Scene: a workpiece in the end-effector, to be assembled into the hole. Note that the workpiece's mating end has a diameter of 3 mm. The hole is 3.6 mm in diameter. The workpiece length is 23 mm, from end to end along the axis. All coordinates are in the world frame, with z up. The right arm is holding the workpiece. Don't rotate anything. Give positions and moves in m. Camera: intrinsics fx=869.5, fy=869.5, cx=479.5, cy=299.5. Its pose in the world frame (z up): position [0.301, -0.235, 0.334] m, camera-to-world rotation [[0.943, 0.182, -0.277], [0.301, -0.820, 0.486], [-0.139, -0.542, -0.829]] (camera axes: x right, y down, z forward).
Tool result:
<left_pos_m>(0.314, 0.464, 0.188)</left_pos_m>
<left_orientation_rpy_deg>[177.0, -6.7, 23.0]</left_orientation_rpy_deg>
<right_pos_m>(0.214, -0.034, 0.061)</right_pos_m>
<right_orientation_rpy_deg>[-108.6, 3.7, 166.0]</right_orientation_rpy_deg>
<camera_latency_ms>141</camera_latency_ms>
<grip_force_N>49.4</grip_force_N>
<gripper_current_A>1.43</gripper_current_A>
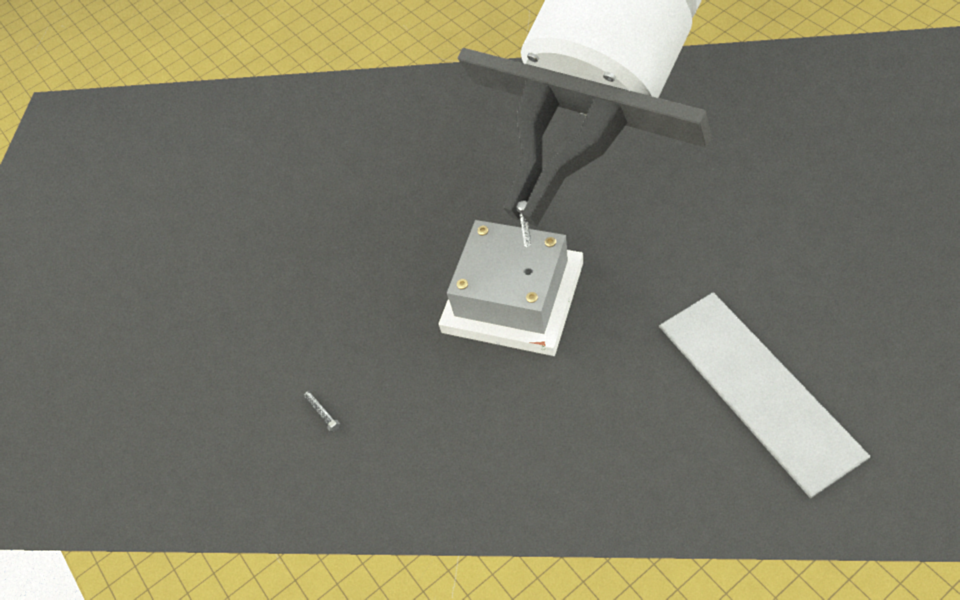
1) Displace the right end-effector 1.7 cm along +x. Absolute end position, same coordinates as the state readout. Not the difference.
(0.231, -0.034, 0.061)
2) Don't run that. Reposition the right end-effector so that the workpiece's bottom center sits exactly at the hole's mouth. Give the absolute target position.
(0.213, -0.037, 0.045)
